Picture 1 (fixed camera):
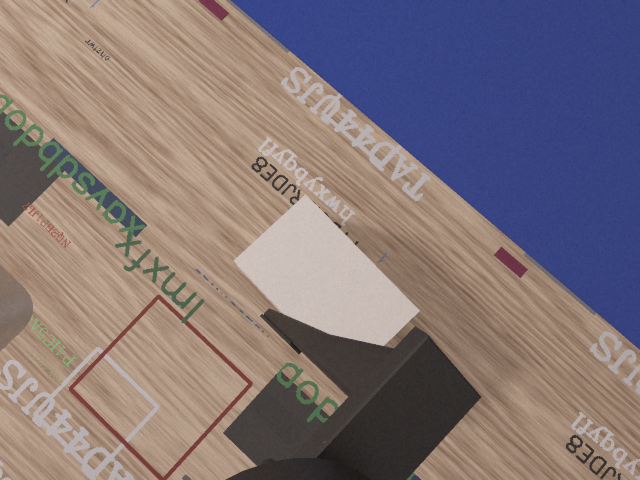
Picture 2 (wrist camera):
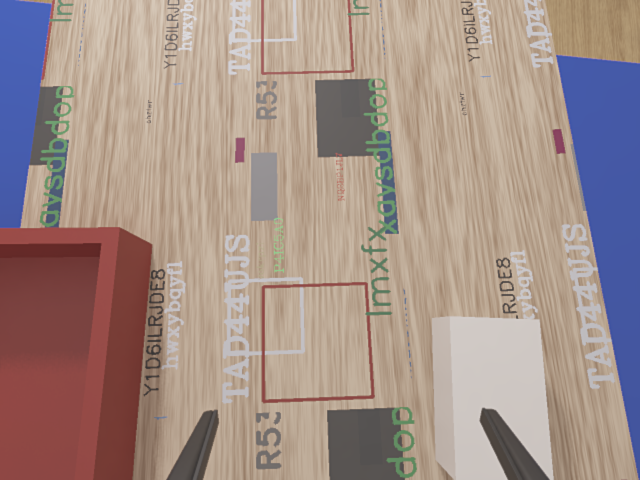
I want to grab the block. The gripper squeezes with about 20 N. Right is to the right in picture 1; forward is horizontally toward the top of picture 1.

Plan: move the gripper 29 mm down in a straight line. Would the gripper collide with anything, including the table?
No.
